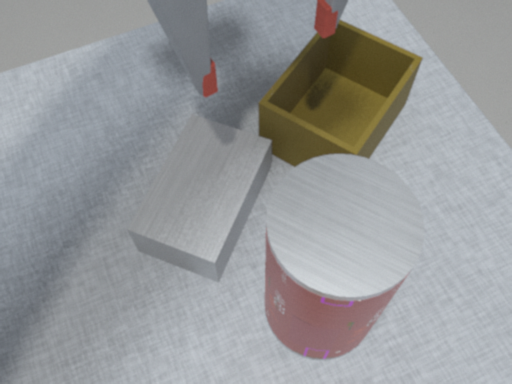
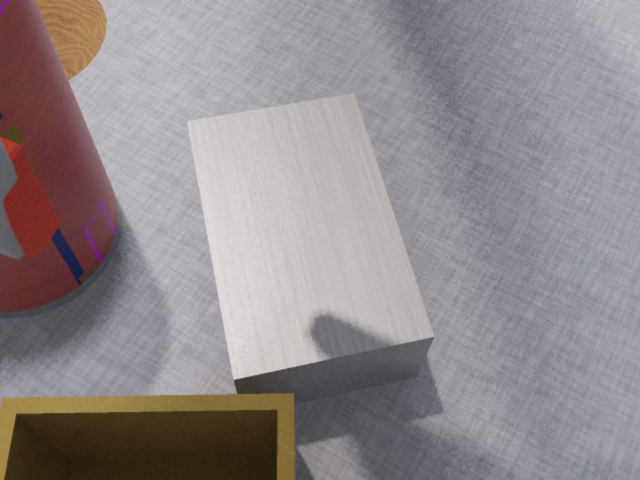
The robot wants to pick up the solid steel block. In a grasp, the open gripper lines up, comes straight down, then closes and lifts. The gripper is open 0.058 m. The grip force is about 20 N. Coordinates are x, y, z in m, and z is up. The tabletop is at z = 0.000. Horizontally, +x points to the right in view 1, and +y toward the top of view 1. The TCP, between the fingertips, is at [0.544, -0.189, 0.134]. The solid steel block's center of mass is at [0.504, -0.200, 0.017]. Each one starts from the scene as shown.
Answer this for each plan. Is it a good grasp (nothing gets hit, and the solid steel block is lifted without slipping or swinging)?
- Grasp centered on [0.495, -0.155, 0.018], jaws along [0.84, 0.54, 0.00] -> No
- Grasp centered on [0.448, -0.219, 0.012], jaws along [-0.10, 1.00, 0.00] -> No
